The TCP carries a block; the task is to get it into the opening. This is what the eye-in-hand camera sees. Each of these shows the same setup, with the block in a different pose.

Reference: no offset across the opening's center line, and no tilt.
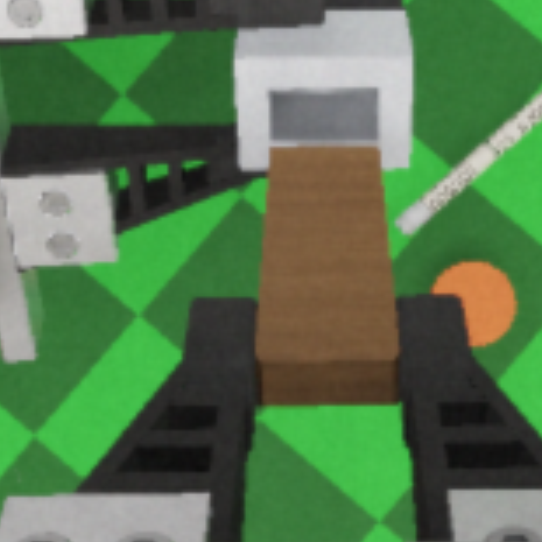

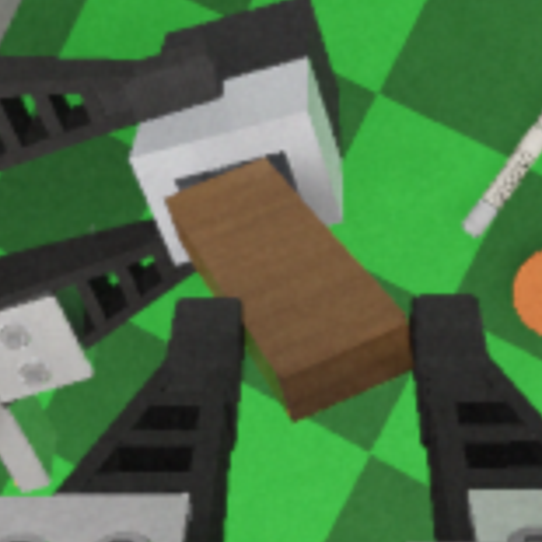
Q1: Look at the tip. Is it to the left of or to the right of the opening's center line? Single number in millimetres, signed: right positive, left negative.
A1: -2
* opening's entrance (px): (238, 191)

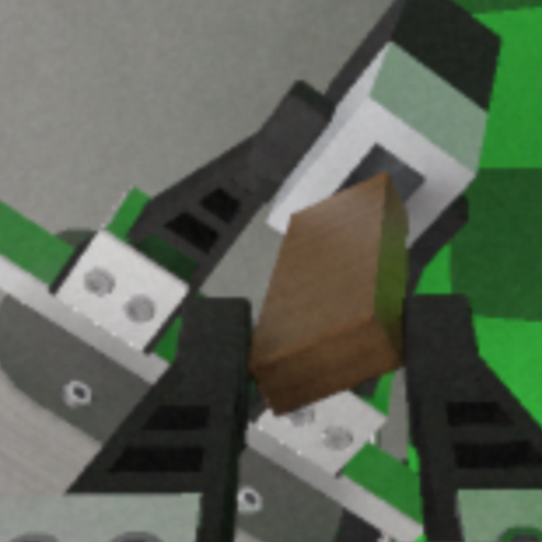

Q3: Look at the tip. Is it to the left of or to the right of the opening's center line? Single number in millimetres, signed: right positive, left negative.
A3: -2
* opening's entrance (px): (367, 199)

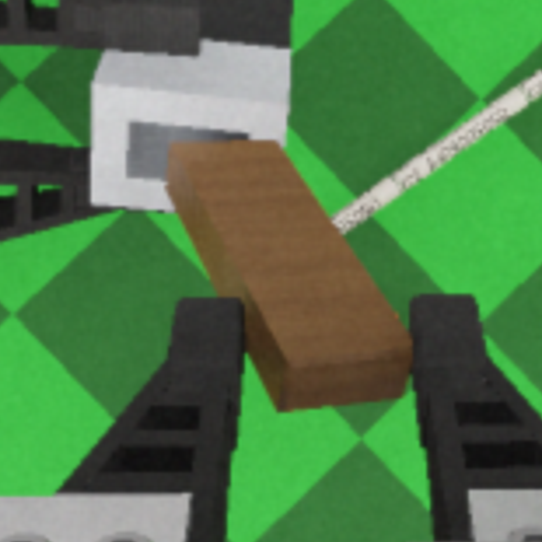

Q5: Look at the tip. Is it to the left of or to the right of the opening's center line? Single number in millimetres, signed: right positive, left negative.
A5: 5
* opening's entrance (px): (187, 155)

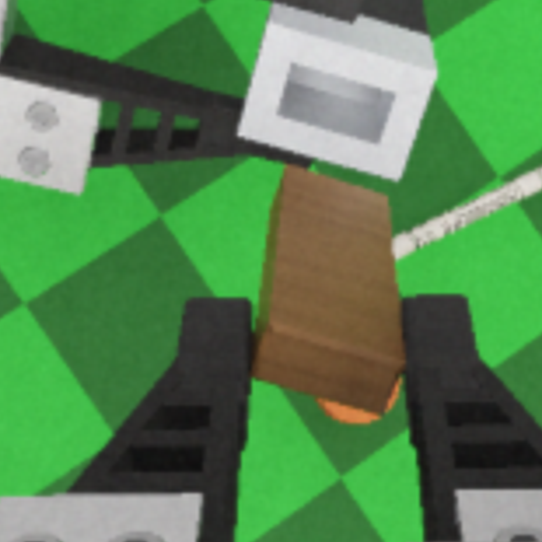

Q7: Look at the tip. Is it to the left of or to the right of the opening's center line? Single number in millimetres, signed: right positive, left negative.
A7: 0
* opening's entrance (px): (335, 104)

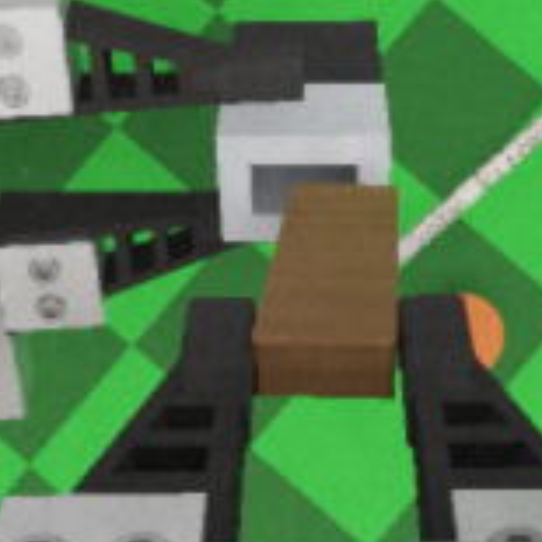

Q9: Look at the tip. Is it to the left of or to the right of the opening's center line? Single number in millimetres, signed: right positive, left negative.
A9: 6
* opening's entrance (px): (304, 189)

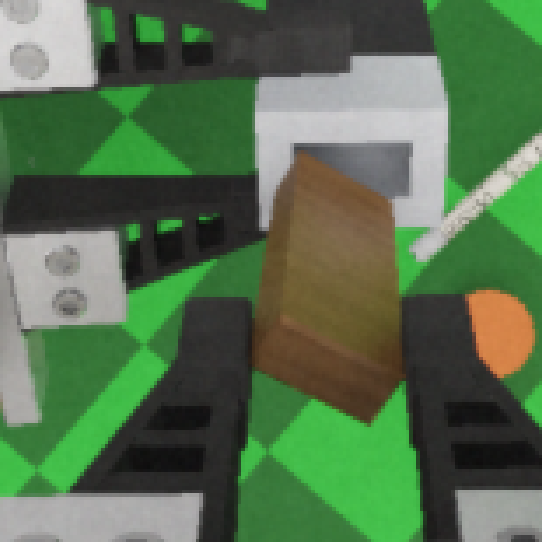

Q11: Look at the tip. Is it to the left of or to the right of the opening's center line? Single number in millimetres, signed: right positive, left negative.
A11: -3
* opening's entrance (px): (351, 171)

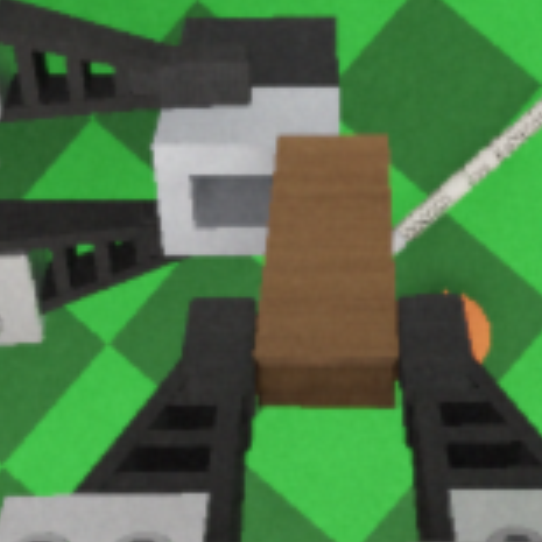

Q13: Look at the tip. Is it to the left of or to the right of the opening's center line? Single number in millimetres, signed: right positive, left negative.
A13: 12
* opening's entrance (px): (249, 201)
